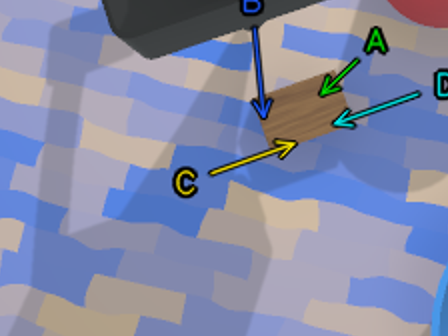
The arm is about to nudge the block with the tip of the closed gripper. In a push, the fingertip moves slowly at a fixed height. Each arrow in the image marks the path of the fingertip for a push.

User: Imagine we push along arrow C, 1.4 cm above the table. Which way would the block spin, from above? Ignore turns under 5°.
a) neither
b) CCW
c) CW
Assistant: b
